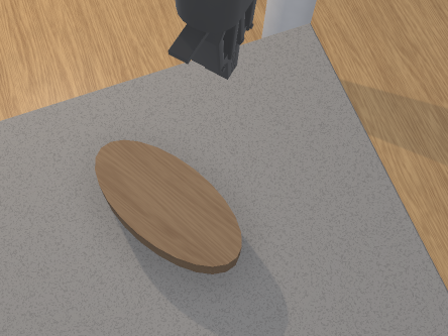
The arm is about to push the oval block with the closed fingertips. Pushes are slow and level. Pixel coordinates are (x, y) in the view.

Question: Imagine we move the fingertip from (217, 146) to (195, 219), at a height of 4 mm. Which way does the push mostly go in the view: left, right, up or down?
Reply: down

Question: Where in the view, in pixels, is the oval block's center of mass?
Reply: (167, 205)

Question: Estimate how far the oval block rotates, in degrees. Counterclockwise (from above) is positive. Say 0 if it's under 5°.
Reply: -30
